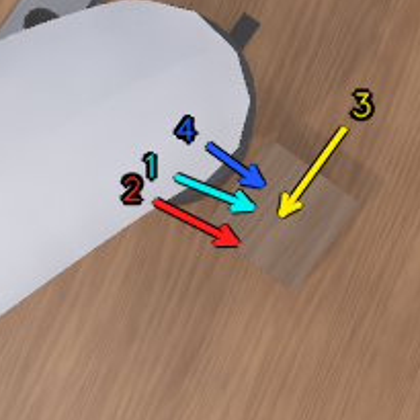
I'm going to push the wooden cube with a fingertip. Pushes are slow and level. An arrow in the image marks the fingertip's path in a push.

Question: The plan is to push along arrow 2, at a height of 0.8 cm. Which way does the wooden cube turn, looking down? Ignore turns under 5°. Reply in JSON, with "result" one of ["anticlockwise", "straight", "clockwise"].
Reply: {"result": "anticlockwise"}

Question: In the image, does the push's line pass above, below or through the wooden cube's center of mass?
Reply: Below it

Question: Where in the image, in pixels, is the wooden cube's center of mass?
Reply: (280, 216)

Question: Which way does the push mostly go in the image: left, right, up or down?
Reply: right

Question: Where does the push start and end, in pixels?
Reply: From (156, 202) to (234, 242)
